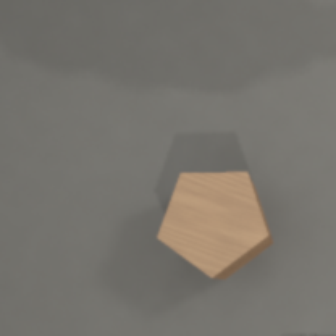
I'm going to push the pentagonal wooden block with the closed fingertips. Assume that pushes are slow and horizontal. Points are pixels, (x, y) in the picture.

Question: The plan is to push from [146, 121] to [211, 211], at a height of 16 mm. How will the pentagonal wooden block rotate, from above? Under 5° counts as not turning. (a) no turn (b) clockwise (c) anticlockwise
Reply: a

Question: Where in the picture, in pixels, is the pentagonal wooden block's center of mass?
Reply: [219, 223]

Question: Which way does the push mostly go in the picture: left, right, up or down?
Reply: down
